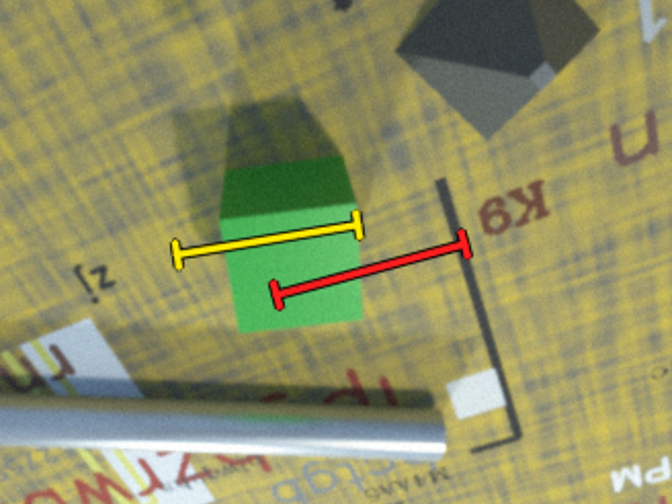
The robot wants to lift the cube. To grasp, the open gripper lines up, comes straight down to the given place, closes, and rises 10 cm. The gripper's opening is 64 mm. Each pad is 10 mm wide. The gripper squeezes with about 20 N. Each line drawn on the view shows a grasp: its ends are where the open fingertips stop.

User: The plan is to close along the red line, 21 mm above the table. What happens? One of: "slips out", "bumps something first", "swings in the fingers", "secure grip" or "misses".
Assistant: bumps something first
